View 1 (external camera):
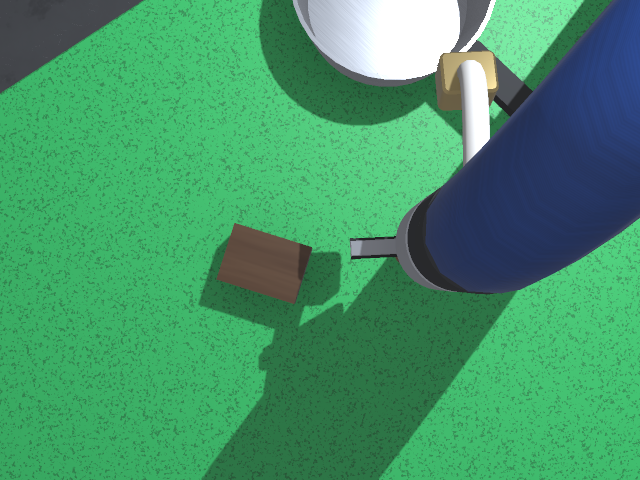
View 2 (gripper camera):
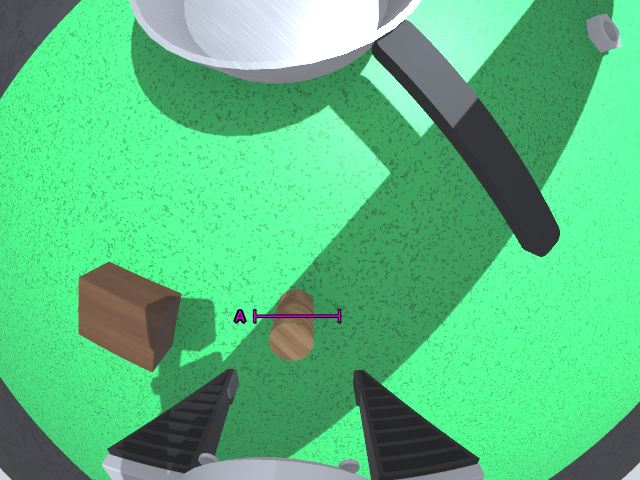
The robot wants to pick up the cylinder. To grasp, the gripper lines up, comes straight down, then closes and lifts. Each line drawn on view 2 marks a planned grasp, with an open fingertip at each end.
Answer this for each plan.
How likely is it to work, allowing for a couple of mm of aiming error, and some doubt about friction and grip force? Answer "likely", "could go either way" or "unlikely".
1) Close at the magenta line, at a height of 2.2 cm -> likely
